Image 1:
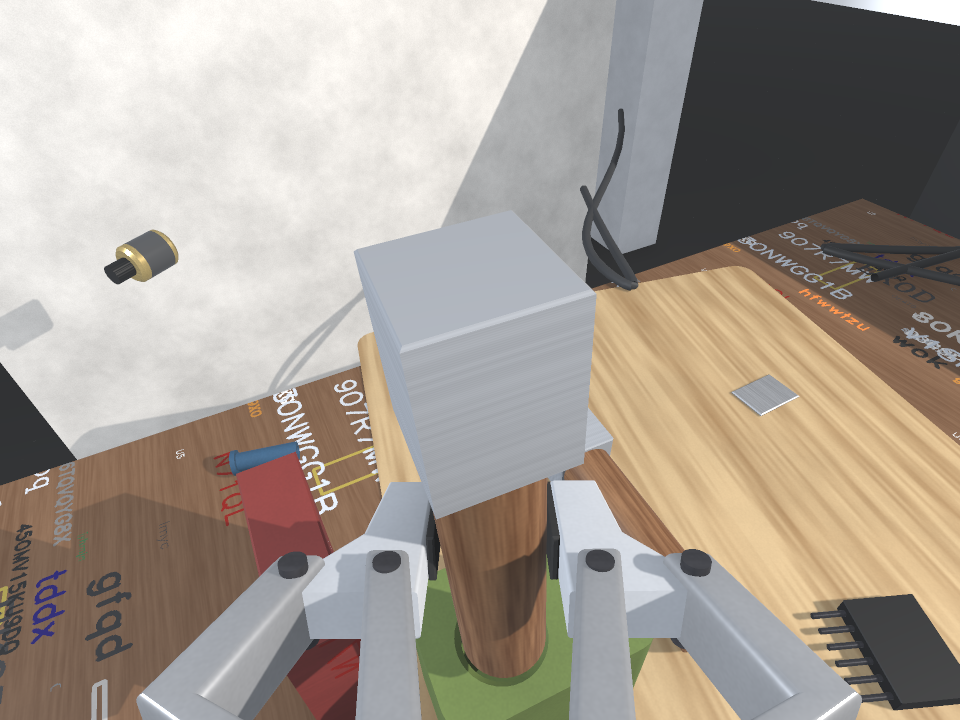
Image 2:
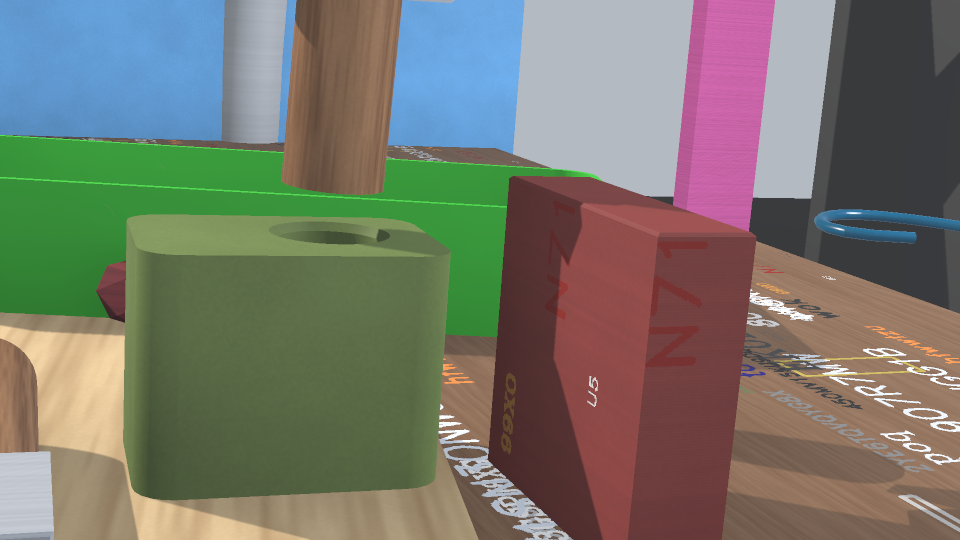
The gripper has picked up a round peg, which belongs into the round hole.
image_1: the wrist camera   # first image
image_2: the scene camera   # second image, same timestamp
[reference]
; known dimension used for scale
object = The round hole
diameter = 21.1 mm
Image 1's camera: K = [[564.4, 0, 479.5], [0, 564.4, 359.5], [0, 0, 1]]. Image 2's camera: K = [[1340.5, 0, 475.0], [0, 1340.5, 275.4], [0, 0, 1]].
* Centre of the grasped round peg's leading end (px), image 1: (503,632)
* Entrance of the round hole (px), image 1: (501,635)
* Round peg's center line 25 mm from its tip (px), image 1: (498,582)
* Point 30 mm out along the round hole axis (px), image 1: (500,577)
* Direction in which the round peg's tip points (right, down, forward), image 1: [0.07, 0.75, 0.66]
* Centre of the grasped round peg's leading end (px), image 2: (332,185)
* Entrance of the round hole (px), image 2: (329,232)
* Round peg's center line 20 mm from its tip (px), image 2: (341,86)
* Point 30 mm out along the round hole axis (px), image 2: (336,82)
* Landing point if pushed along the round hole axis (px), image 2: (330,229)
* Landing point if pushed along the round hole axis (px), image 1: (503,647)
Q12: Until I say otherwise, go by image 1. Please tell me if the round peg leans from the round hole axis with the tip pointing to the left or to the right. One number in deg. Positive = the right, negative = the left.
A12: 2
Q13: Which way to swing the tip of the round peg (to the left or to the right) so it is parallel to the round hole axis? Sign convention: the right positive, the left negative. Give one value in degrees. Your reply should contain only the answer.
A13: -2
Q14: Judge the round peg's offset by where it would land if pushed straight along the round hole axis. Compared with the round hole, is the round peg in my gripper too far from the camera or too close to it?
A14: It's too close to the camera.
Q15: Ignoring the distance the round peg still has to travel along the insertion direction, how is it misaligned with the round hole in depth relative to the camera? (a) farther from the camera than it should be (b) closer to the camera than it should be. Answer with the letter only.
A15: b
